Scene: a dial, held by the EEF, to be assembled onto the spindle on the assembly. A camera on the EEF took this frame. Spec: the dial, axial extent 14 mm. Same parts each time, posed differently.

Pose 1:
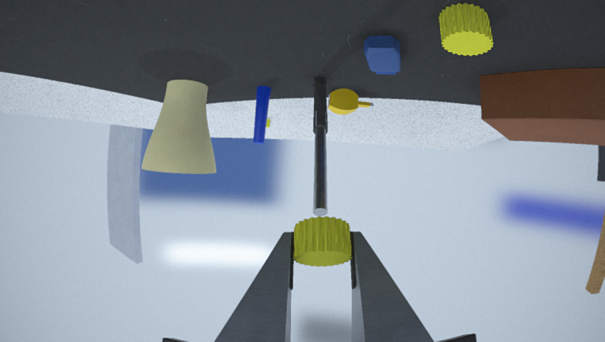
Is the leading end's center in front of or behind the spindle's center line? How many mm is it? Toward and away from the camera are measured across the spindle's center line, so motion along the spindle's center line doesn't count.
6.3 mm in front

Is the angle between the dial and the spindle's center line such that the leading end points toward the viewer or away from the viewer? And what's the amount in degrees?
6° toward
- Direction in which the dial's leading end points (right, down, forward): [0.02, -0.81, 0.59]

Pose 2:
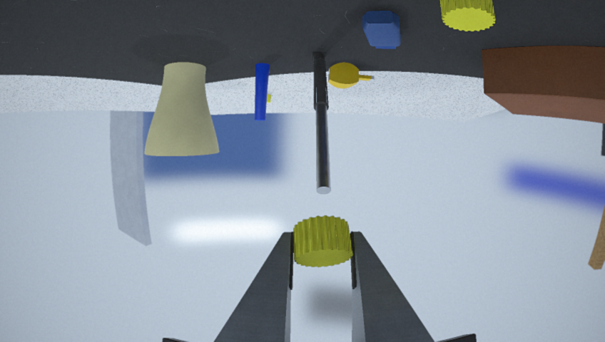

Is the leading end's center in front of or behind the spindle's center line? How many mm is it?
3.3 mm in front

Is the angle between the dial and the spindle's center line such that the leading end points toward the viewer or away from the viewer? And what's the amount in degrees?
2° away
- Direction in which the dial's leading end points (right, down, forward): [-0.04, -0.79, 0.61]

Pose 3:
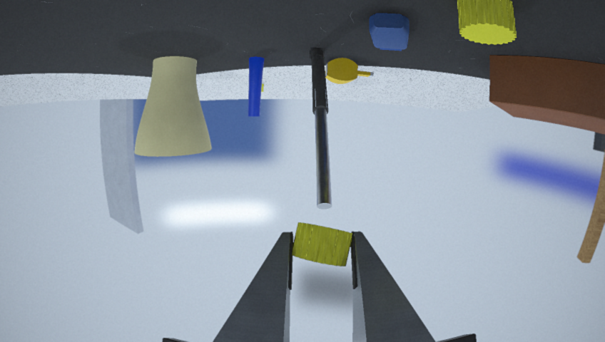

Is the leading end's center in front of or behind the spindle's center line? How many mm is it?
5.2 mm in front

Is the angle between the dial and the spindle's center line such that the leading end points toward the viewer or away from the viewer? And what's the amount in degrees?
15° toward
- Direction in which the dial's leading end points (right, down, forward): [0.22, -0.94, 0.25]

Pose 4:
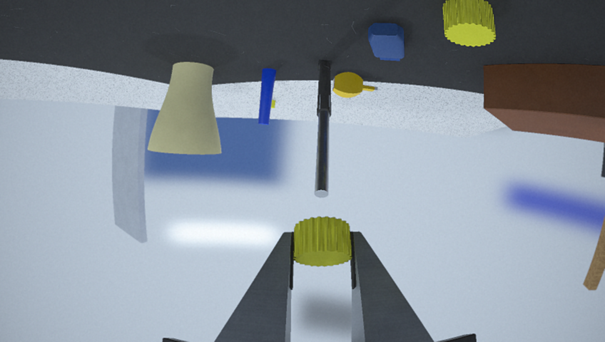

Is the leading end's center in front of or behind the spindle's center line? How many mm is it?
6.3 mm in front

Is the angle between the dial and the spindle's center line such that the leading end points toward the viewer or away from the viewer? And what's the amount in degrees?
1° toward
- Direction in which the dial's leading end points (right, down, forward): [0.02, -0.81, 0.59]

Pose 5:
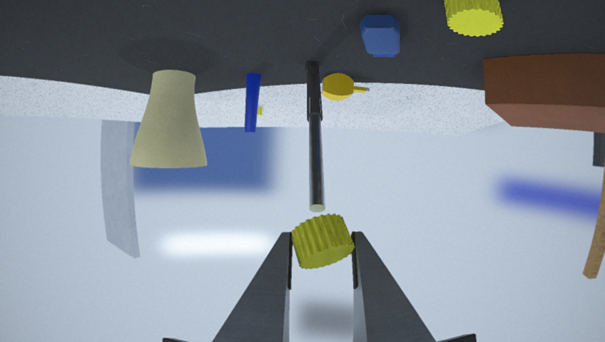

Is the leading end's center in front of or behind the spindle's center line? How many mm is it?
2.9 mm behind

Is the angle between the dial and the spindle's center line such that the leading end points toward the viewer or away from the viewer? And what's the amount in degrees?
1° toward
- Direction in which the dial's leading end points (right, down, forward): [-0.27, -0.75, 0.60]

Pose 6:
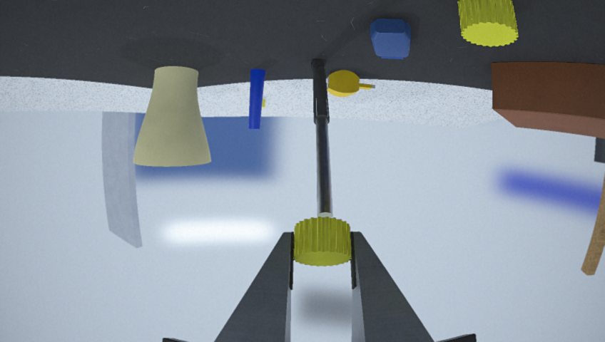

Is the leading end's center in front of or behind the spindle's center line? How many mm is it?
0.8 mm in front

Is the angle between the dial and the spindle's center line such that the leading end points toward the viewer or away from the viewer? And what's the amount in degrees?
1° toward
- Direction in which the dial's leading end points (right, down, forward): [0.04, -0.82, 0.58]

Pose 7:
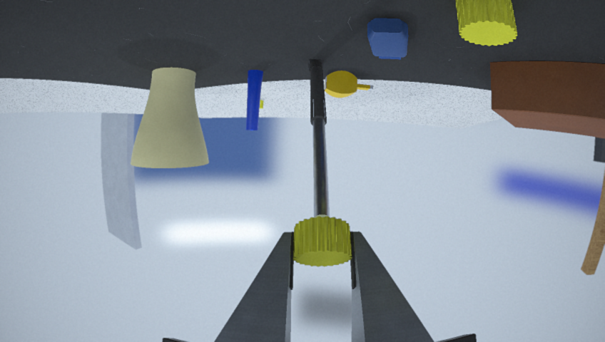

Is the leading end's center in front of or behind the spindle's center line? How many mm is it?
0.0 mm

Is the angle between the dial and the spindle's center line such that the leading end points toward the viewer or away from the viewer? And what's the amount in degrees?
0°
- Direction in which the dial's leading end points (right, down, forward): [0.02, -0.81, 0.59]

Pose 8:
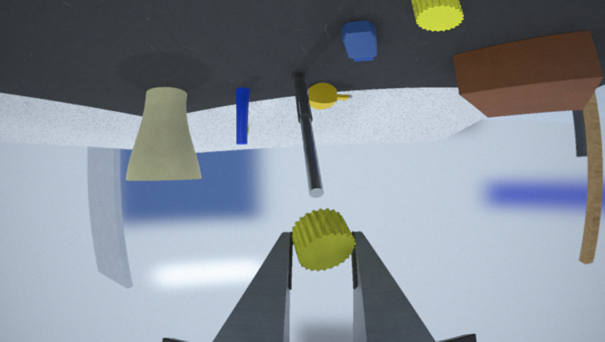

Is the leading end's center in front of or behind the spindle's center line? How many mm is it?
1.1 mm behind

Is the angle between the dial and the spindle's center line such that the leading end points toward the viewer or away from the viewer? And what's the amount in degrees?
11° away
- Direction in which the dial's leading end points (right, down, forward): [-0.24, -0.54, 0.81]
